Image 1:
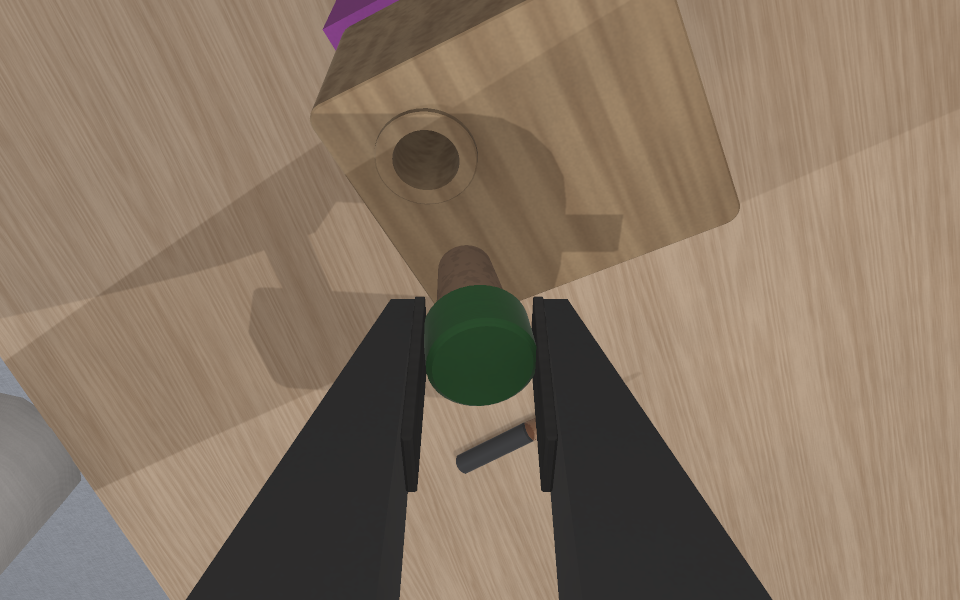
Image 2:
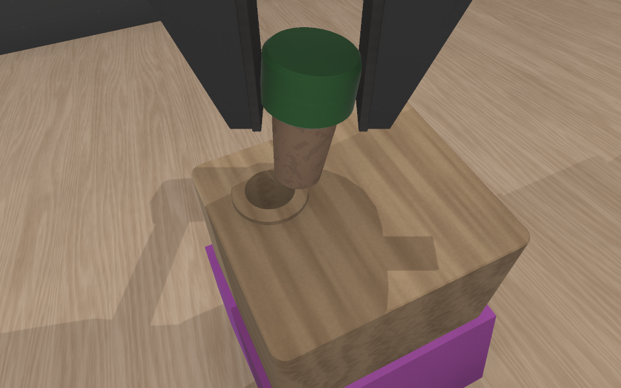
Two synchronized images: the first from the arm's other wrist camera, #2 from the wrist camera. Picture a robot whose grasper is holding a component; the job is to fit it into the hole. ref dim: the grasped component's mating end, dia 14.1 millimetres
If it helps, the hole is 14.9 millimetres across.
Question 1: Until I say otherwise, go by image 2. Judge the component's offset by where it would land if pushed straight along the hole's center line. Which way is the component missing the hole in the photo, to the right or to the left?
It's missing it to the right.

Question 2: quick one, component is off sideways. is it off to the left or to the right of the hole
to the right

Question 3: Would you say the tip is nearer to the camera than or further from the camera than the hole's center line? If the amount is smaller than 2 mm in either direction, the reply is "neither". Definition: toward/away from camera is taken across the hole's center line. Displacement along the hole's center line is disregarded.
Nearer

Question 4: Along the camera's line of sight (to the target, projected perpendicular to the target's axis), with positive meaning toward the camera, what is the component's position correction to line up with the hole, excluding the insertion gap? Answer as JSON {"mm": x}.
{"mm": -13.7}

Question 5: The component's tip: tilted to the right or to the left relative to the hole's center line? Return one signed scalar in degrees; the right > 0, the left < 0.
-7

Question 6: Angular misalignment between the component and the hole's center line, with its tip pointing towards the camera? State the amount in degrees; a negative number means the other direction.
4

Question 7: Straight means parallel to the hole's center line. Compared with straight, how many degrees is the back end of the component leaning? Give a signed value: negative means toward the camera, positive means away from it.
+4°

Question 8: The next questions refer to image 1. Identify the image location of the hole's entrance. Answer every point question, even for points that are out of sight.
[425, 160]

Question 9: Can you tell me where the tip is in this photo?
[464, 268]

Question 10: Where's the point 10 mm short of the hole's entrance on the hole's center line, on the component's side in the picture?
[423, 184]

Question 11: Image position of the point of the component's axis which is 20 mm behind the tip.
[475, 324]

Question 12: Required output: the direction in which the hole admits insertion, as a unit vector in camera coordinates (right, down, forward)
[0.00, -0.64, 0.77]

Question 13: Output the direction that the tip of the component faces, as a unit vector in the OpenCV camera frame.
[-0.11, -0.57, 0.82]

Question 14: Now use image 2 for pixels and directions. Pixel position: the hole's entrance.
[270, 189]

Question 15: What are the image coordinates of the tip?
[297, 172]

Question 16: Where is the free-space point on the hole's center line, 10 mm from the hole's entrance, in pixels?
[267, 166]

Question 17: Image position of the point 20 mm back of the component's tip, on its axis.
[306, 104]

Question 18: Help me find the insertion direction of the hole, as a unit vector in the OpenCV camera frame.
[0.00, 0.62, 0.79]

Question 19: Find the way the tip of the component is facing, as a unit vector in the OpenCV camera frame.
[-0.11, 0.68, 0.73]

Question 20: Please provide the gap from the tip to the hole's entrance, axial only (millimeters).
22.4 mm

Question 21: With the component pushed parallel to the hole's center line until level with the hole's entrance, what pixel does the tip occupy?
[299, 225]

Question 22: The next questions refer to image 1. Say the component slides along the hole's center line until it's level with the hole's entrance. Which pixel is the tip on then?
[466, 210]
